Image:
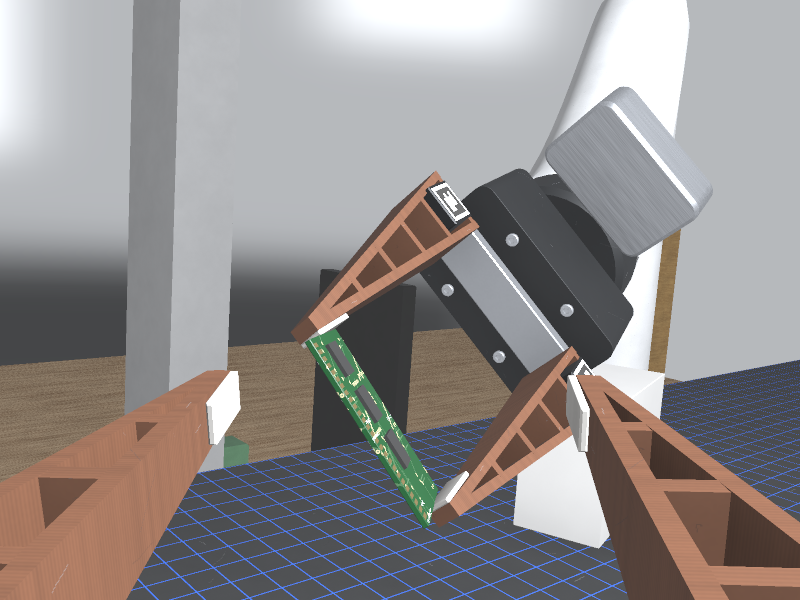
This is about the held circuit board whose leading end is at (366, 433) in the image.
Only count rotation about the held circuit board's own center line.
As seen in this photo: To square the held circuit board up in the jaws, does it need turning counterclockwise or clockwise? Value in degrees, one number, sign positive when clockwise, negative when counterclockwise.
-5
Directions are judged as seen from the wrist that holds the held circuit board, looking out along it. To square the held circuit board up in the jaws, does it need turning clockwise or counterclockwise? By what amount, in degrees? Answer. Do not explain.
clockwise, 5°
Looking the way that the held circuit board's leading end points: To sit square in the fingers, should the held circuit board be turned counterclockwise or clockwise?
clockwise
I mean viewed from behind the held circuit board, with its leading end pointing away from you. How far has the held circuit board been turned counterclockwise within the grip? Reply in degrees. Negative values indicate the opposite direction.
5
